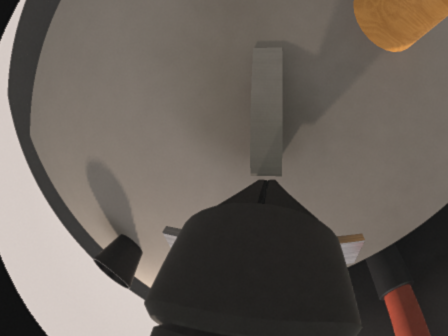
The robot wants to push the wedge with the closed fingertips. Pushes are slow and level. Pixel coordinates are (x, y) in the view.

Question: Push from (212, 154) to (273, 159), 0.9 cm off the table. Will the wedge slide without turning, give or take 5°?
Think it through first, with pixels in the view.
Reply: In the view, it goes mostly right.
The center of mass is at (267, 122).
The push's line passes below the center of mass.
Pushing right, below the center of mass, turns it counterclockwise.
Answer: No.
